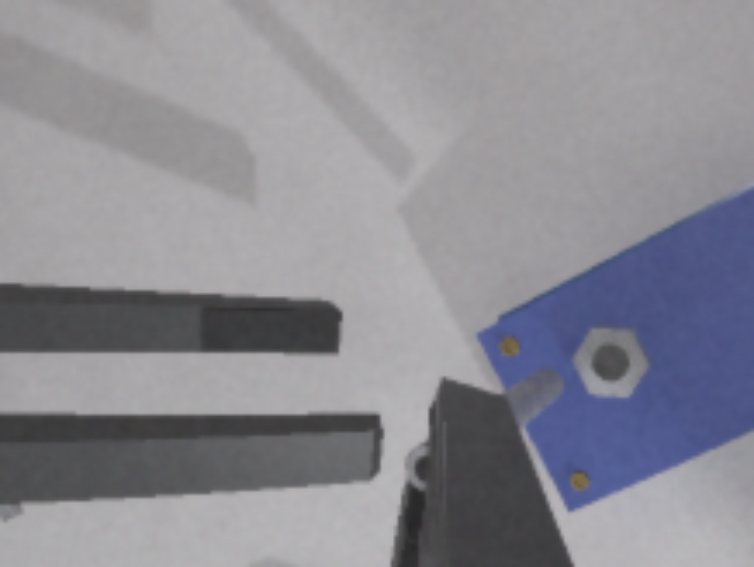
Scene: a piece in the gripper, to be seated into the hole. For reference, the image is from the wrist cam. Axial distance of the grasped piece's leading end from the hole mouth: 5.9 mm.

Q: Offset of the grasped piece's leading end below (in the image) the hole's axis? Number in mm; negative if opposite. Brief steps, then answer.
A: Leading end at (546, 384), hole at (610, 362)
Gap along the axis ≈ 5.9 mm
Pushed straight in, it lands at (553, 378)
Its miss has a component of 19.2 px down in the image
Scale that way ≈ 5.08 px/mm
Offset = 19.2 / 5.08 = 3.8 mm
So: 3.8
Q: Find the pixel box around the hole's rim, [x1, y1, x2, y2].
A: [591, 343, 629, 381]
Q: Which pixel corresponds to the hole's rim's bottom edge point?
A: (609, 381)
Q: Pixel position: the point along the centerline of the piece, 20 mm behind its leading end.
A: (517, 405)
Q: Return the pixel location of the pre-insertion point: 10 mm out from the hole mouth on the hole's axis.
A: (600, 373)
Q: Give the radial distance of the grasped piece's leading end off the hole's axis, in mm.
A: 11.7 mm
